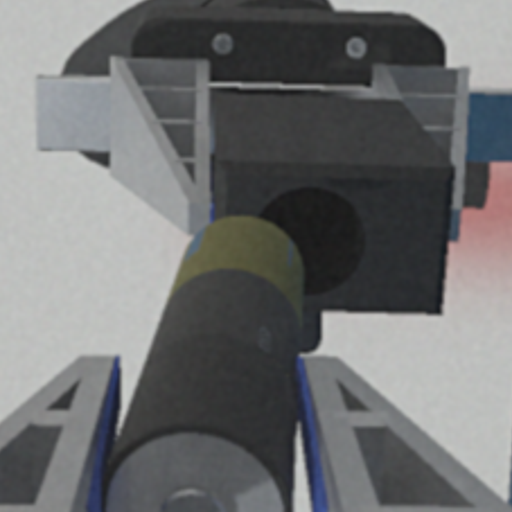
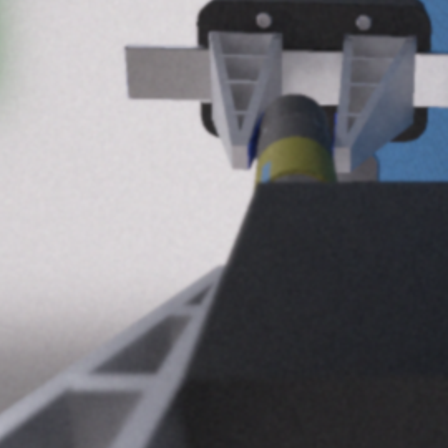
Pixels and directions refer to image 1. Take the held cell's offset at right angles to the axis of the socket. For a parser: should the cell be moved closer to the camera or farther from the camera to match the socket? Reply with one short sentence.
It should be moved farther from the camera.
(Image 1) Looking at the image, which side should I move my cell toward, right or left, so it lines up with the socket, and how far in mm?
Right, 11.2 mm
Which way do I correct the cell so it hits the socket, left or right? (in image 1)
right
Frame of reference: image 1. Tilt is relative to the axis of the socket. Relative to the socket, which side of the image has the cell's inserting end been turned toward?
Right
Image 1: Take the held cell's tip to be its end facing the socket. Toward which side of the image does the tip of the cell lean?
Right
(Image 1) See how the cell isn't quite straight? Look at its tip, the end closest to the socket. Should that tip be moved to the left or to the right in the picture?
Left
